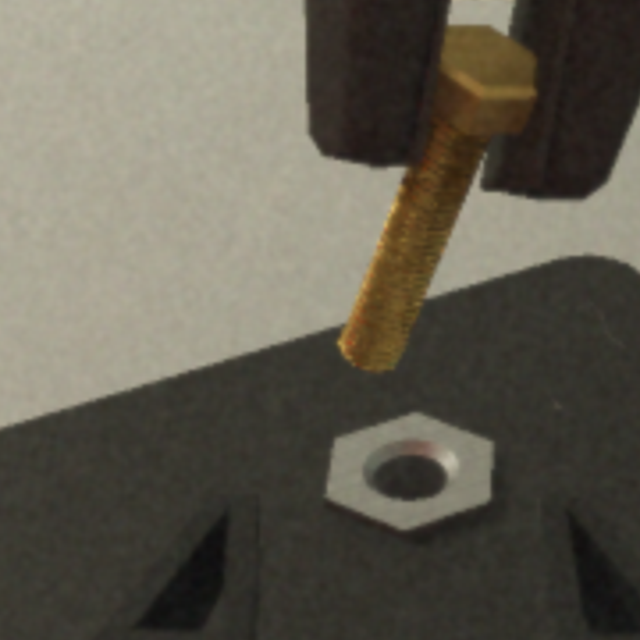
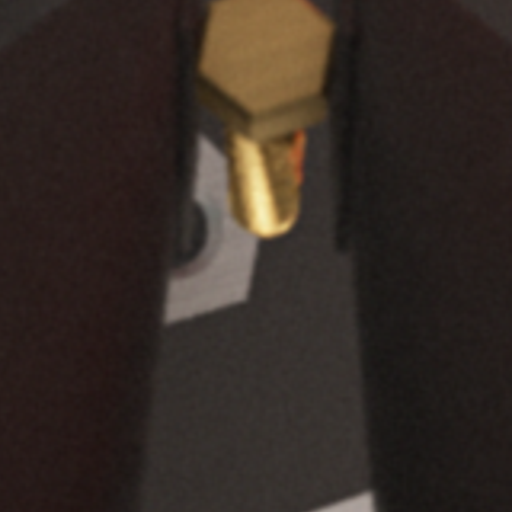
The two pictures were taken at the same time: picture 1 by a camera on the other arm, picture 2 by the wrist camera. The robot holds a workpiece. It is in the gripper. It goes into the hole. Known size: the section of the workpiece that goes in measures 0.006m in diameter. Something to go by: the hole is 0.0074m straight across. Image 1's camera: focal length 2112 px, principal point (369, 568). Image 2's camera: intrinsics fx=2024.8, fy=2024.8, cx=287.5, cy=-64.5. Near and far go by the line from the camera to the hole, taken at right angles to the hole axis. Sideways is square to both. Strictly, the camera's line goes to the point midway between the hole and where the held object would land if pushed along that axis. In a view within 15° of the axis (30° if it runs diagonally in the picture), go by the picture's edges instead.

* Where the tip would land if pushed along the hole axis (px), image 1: (374, 472)
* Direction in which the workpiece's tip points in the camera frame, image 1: [-0.29, 0.65, 0.70]
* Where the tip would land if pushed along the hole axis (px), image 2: (210, 229)
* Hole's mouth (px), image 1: (410, 469)
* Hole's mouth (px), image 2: (172, 225)
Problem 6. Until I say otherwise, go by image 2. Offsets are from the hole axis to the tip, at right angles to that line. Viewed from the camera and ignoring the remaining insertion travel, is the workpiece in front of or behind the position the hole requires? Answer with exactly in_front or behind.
behind
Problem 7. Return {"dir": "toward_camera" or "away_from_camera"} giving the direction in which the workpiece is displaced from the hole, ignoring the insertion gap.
{"dir": "away_from_camera"}
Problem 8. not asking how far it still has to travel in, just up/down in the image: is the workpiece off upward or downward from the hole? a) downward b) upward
a
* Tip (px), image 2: (263, 202)
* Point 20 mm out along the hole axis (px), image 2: (242, 186)
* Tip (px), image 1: (368, 351)
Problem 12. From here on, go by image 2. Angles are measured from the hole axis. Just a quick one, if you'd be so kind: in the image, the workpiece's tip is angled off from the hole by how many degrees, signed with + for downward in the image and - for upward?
+16°
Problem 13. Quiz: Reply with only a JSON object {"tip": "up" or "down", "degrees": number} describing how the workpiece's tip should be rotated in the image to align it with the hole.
{"tip": "up", "degrees": 16}
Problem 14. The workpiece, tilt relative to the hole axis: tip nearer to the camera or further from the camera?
Further
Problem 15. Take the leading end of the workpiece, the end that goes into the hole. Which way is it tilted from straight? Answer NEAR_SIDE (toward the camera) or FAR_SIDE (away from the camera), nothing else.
FAR_SIDE
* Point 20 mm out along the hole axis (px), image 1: (404, 300)
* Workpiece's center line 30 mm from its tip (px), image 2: (265, 69)
